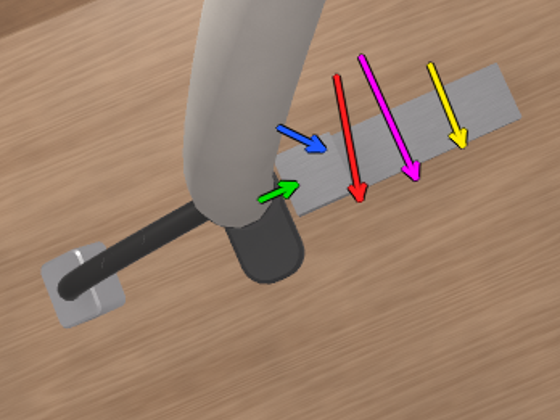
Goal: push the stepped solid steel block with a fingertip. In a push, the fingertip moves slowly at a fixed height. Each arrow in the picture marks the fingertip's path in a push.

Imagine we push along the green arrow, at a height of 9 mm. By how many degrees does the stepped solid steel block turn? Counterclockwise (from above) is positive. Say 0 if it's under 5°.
0
